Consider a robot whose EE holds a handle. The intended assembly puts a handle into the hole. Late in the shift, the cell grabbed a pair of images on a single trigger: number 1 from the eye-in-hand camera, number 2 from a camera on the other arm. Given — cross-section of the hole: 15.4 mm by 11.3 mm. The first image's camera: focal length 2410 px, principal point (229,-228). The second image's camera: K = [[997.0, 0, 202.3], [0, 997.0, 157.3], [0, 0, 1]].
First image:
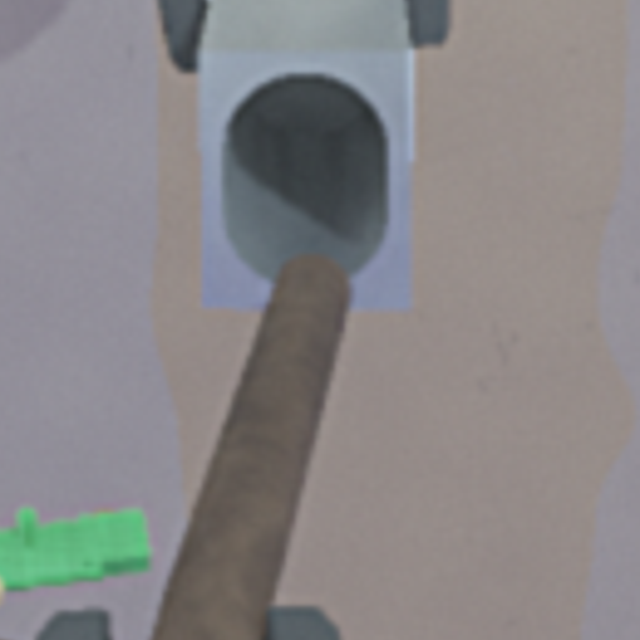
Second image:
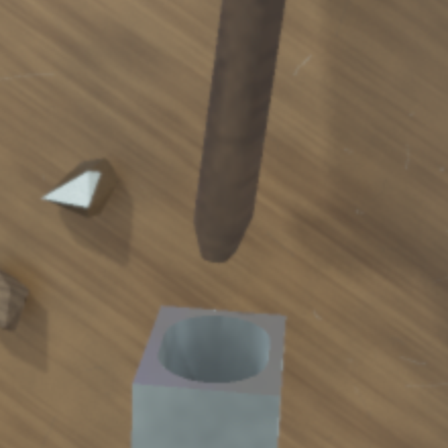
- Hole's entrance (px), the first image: (305,181)
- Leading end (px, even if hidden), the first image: (311,299)
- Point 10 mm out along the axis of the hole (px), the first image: (304,232)
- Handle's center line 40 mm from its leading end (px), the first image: (226,577)
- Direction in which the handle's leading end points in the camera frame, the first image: [0.14, -0.12, 0.98]
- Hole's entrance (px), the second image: (215,346)
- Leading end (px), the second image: (218,253)
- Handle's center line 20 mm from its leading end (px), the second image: (244,72)
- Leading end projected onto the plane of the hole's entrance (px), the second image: (215,325)
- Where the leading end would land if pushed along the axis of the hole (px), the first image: (312,253)
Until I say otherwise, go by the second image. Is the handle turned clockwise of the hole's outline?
Yes.
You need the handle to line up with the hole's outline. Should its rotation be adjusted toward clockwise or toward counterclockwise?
It should be adjusted toward counterclockwise.
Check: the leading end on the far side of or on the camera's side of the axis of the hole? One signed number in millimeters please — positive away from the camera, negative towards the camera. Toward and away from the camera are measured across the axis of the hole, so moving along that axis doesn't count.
5.2
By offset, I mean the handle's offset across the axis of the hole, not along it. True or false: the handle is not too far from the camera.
False
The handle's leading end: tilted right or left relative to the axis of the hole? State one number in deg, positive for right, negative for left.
-5
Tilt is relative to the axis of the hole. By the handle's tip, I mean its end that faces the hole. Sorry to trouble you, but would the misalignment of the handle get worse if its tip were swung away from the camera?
Yes
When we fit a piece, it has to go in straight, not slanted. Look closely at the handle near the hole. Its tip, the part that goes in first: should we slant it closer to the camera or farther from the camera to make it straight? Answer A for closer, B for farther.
A
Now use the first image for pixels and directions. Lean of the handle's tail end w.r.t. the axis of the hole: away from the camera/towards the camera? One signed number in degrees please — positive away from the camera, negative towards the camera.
-2
